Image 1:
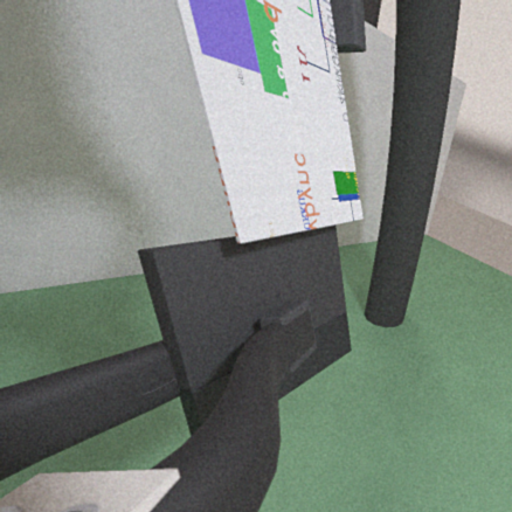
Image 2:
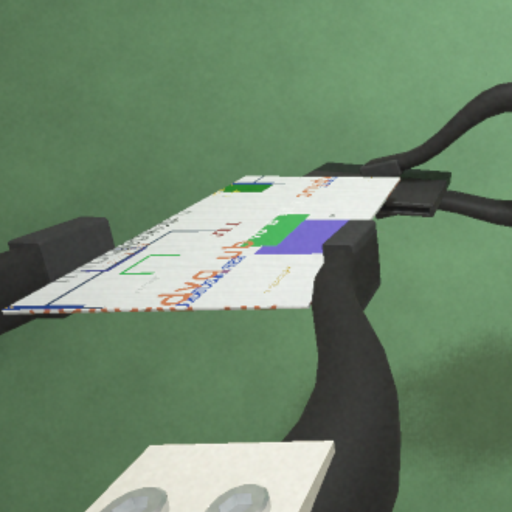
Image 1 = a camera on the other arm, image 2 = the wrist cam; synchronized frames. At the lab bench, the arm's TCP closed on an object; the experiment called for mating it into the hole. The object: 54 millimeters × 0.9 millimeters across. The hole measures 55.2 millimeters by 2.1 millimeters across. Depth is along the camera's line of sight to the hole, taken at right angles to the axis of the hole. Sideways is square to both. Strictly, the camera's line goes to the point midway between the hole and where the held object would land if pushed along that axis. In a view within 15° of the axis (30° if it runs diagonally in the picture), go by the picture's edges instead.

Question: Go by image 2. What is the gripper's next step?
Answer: Tilt the object's rear end 3° toward the top of the picture, pivoting on its tip. Twist it 4° clockwise, as seen from its rear end. Move the object 8.9 mm right and 11.2 mm toward the bottom of the picture. Then slide it straight in.
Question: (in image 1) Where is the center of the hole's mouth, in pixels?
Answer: (261, 233)
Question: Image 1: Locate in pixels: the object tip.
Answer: (314, 228)
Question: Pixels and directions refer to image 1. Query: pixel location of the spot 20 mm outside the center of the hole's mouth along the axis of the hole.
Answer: (248, 163)
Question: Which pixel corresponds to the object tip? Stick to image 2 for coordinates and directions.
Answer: (324, 177)
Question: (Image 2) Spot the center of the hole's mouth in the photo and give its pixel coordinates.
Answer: (354, 205)
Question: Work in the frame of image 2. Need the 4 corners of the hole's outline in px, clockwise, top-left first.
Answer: (277, 197), (428, 208), (428, 213), (278, 203)
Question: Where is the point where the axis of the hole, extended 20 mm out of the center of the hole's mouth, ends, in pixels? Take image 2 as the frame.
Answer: (334, 224)
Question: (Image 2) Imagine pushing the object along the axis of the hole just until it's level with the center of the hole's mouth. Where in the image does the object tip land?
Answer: (325, 177)
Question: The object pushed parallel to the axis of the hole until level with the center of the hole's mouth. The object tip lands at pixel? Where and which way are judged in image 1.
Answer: (315, 230)
